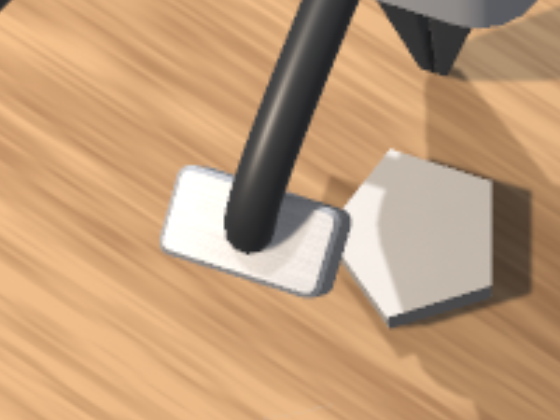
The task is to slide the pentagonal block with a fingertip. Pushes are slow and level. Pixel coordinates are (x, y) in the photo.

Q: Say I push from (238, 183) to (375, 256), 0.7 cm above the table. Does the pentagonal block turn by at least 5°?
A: Yes.
